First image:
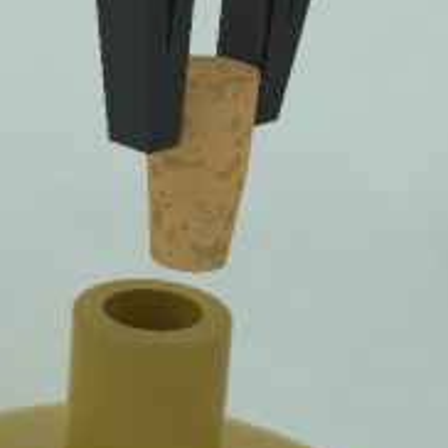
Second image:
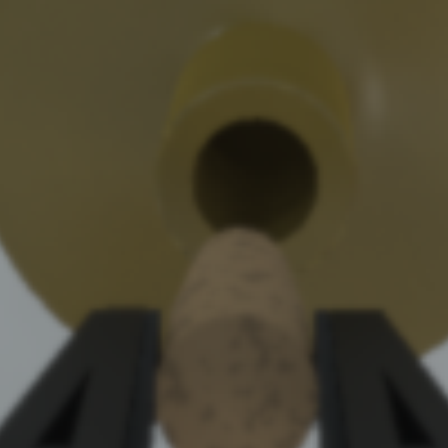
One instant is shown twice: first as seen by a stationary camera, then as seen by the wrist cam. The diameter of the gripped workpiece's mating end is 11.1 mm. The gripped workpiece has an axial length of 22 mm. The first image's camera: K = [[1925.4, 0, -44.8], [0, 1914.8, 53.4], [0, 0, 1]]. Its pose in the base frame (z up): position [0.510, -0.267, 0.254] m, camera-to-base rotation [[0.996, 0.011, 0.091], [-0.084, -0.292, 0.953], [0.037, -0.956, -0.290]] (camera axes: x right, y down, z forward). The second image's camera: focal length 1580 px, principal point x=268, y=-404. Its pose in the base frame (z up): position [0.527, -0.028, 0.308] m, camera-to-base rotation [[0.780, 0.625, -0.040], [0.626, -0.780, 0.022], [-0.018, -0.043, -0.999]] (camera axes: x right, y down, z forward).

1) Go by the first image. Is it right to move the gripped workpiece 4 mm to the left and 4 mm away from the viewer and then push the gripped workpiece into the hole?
Yes. It's already straight, so go ahead.
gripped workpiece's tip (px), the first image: x=188, y=258
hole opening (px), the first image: x=152, y=309
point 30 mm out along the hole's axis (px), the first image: x=170, y=61
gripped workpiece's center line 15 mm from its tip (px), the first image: x=200, y=130
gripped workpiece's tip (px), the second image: x=240, y=278
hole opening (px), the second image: x=255, y=182
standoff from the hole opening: 9 mm
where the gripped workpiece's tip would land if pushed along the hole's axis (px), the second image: x=243, y=242
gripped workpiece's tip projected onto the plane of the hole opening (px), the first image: x=182, y=327
